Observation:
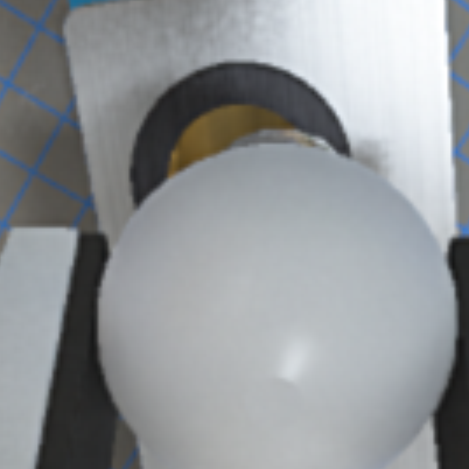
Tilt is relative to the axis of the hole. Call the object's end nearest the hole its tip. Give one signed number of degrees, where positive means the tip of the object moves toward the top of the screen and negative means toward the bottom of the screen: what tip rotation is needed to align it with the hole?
-4
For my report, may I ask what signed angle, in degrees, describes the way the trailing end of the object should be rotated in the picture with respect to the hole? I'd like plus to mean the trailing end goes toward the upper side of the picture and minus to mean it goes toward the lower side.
+4°
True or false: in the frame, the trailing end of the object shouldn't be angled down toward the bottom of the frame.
True
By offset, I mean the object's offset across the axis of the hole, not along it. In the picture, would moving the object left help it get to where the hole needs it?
Yes
